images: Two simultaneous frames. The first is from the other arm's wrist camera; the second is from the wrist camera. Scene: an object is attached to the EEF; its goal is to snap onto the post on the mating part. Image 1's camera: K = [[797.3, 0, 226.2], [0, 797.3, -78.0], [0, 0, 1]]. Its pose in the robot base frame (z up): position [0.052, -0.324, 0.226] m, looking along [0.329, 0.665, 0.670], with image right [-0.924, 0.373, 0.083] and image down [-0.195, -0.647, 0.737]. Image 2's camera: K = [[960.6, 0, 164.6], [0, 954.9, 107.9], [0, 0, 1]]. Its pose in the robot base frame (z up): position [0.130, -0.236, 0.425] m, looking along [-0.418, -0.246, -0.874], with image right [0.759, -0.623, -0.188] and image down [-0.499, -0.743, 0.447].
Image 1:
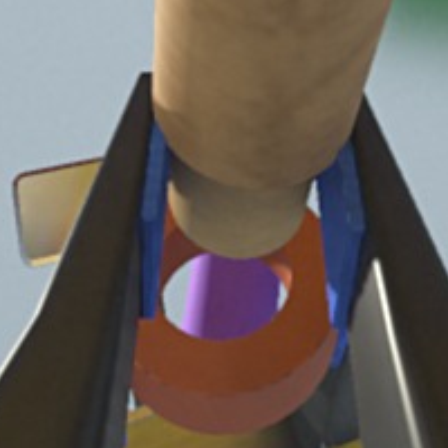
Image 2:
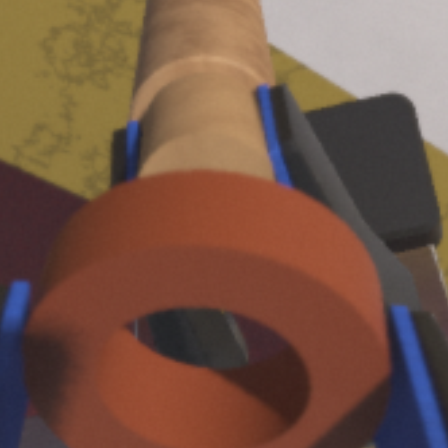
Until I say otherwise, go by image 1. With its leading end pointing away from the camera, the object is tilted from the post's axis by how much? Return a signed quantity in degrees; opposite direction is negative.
5.6

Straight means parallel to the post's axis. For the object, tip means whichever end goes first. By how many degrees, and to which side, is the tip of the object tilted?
7.6° to the left

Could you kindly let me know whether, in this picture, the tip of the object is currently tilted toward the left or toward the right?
The tip is tilted toward the left.
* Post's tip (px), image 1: (237, 190)
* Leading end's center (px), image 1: (221, 270)
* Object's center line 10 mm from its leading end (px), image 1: (223, 306)
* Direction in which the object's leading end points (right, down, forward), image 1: [-0.04, -0.82, -0.57]
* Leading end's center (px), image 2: (209, 301)
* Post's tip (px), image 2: (205, 194)
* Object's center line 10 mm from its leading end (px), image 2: (202, 374)
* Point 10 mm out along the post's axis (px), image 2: (206, 236)
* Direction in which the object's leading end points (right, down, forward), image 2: [0.11, -0.55, 0.83]
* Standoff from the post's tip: 0.0235 m
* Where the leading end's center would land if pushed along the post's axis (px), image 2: (207, 190)
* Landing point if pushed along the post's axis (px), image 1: (234, 187)
